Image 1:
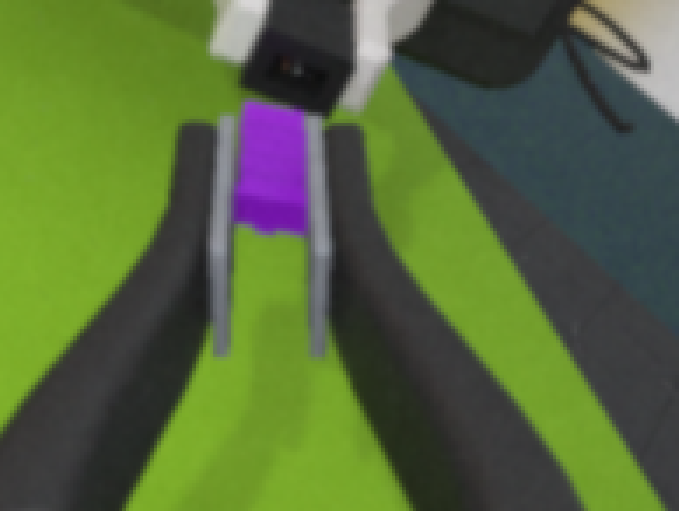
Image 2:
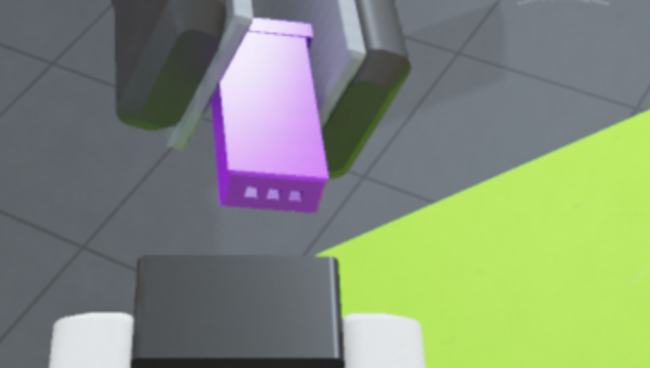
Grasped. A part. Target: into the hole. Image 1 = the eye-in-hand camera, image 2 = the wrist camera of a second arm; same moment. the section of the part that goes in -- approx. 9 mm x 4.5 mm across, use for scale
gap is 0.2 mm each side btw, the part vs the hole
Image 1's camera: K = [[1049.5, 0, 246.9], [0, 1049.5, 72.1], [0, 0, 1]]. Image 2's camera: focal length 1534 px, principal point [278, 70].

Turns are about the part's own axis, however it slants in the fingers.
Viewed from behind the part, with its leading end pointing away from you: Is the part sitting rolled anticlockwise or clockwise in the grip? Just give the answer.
Clockwise
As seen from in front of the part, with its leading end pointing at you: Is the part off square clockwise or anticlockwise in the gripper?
Anticlockwise
